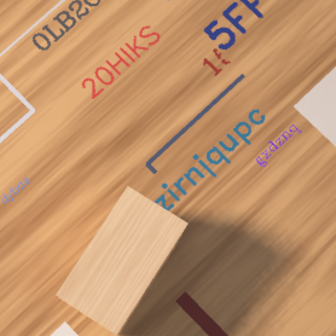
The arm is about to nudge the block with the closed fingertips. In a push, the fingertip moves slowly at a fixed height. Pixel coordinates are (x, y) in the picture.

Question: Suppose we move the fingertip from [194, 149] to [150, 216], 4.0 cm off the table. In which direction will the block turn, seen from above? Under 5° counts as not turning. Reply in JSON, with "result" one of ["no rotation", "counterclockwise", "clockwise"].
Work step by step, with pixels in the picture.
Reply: In the picture, it goes mostly down.
The center of mass is at [122, 265].
The push's line passes through the center of mass.
Pushing down, through the center of mass, slides it with almost no turn.
Answer: {"result": "no rotation"}
